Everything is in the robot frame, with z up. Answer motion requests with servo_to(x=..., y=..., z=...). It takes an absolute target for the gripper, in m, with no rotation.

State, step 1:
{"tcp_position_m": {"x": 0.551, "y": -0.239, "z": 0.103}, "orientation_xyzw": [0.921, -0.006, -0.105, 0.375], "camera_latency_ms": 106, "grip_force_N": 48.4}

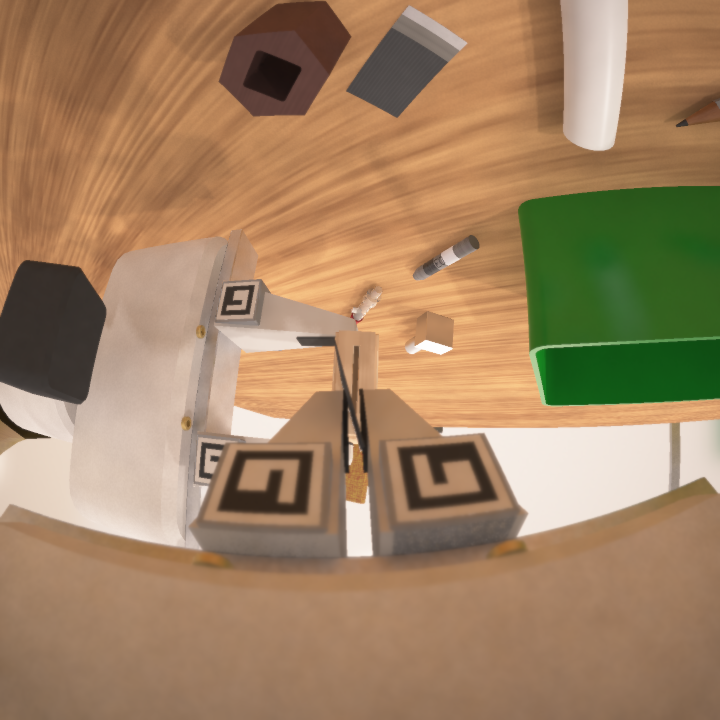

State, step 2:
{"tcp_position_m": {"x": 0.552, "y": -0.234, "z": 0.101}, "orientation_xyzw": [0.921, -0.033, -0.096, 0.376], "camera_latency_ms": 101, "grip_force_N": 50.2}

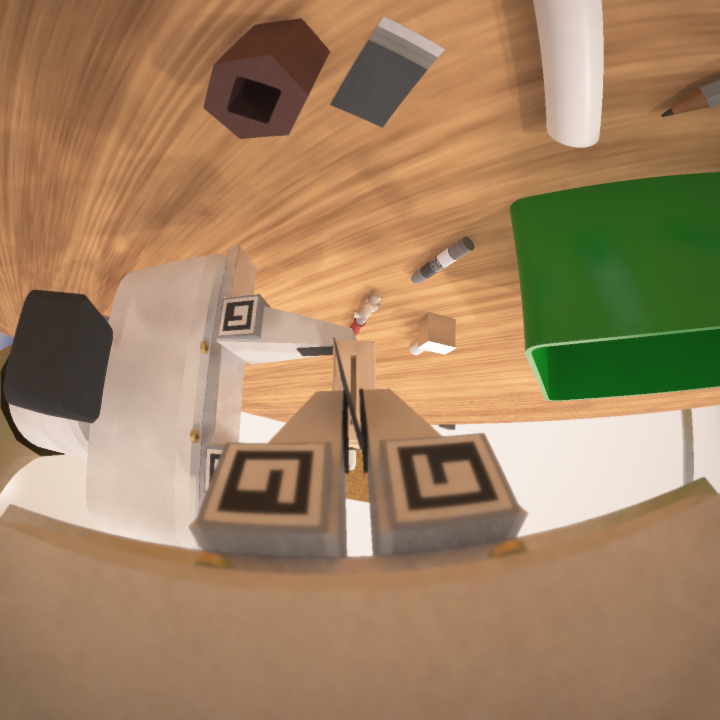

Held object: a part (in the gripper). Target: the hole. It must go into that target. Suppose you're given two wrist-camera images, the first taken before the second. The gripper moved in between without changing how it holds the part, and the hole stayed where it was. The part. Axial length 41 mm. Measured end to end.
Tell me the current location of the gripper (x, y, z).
{"x": 0.552, "y": -0.234, "z": 0.101}
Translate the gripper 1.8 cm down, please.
servo_to(x=0.552, y=-0.234, z=0.083)
